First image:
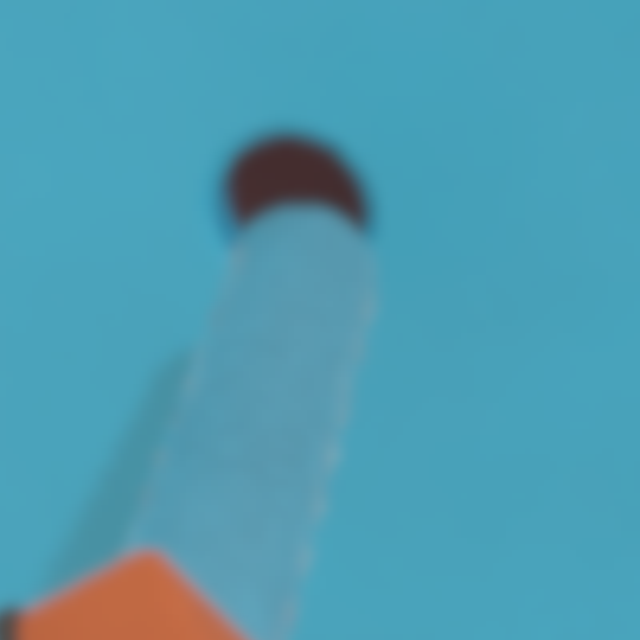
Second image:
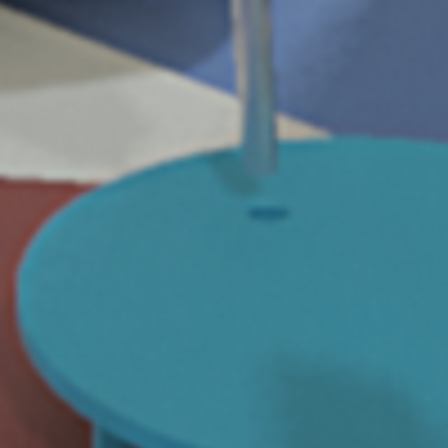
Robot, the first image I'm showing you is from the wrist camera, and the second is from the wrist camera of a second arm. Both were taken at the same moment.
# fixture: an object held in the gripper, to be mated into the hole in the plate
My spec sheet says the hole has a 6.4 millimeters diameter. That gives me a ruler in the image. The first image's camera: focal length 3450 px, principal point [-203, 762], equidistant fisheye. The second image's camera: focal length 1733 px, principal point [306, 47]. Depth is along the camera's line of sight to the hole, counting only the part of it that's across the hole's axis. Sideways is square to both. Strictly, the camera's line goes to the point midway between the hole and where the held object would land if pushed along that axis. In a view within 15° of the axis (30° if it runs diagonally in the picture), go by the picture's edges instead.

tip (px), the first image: [304, 276]
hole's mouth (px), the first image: [288, 213]
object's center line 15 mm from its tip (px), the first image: [255, 433]
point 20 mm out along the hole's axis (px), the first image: [202, 368]
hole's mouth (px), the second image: [268, 211]
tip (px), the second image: [260, 169]
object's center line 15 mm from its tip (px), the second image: [256, 79]
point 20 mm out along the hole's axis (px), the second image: [272, 94]
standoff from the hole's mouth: 7.7 mm
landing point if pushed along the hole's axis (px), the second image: [259, 213]
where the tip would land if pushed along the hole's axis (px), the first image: [332, 221]
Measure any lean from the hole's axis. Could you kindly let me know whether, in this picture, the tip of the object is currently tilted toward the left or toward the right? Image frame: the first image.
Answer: The tip is tilted toward the left.
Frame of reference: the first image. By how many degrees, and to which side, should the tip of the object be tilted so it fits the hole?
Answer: 4° to the right
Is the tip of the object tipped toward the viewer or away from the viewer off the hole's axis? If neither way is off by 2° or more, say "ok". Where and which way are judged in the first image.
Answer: toward
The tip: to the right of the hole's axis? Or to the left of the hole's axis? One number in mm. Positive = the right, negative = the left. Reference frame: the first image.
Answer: 1.7
